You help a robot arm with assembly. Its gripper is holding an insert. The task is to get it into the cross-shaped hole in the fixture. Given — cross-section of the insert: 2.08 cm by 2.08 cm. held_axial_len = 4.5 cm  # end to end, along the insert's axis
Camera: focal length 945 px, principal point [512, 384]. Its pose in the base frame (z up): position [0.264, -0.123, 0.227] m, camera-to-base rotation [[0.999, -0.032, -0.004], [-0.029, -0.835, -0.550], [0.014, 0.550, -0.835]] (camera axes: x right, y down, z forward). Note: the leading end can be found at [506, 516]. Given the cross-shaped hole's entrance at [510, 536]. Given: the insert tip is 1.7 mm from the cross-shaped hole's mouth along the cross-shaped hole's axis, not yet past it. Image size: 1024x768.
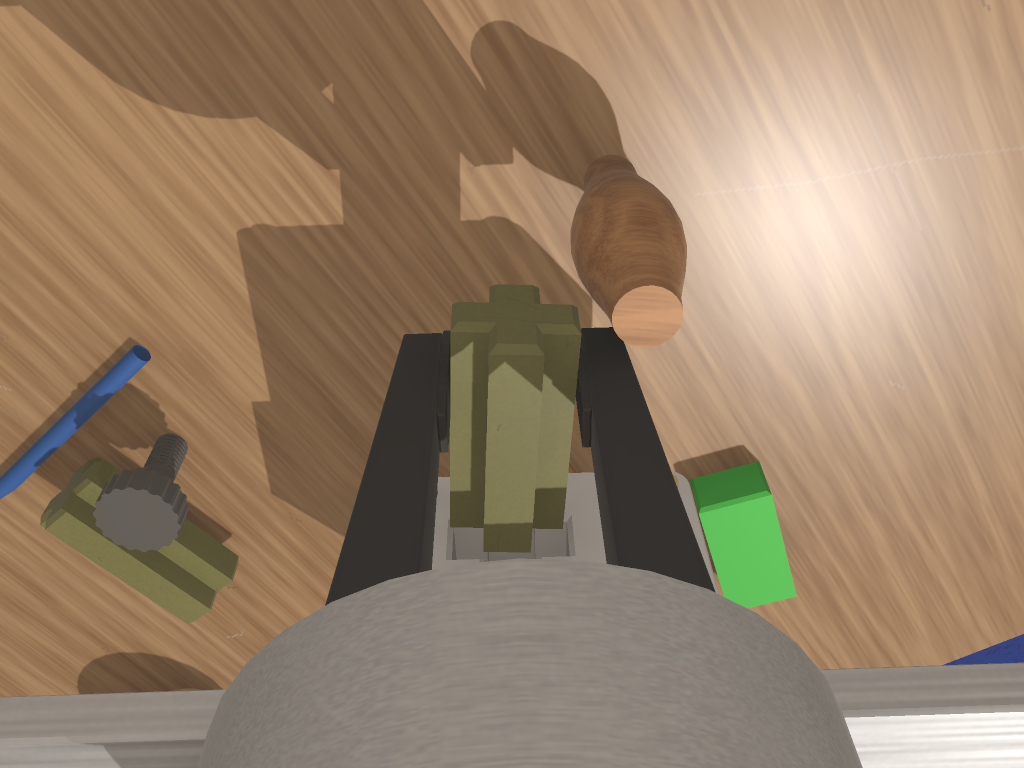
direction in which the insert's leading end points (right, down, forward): [-0.04, 0.81, 0.58]
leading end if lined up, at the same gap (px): [510, 529]
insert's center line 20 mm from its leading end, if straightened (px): [502, 431]
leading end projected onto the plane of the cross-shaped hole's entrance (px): [506, 523]
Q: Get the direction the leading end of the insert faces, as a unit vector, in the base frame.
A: [-0.07, -1.00, -0.04]
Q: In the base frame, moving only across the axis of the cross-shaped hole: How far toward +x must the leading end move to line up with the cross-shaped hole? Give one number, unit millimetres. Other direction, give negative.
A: 0.7
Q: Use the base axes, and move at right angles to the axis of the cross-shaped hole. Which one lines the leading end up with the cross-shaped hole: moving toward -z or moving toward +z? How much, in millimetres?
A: 3.6 mm +z
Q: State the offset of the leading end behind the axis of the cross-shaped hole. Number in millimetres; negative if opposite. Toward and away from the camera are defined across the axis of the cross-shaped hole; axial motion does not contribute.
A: 3.6
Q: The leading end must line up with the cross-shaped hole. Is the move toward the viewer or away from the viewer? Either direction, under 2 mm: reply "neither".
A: toward
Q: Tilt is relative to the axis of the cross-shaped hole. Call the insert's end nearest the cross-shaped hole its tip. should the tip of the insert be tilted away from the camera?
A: no
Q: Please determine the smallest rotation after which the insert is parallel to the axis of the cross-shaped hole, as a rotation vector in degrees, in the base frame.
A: [-2, 0, 4]
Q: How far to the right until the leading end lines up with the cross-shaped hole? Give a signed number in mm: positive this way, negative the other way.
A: 0.6
